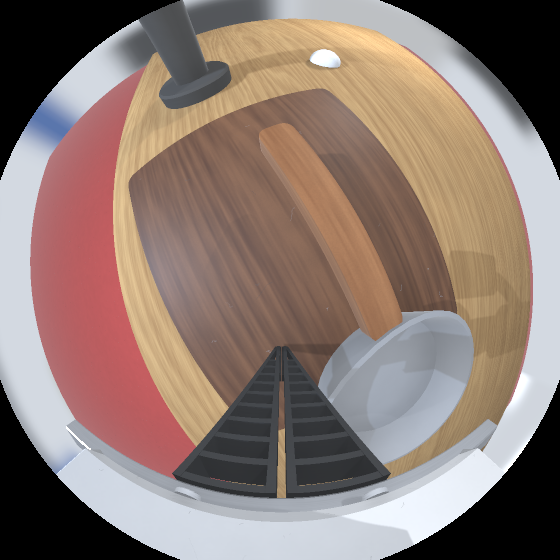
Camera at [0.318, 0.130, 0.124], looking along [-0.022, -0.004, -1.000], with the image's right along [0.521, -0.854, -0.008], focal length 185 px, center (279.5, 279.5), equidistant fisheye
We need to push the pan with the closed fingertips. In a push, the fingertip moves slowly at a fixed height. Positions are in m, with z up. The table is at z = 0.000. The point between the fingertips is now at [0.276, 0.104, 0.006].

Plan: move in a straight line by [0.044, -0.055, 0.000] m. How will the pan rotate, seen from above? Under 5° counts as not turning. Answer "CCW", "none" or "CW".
CW

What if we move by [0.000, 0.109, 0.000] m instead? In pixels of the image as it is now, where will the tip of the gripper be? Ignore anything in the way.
[159, 267]

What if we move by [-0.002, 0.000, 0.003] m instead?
[279, 353]
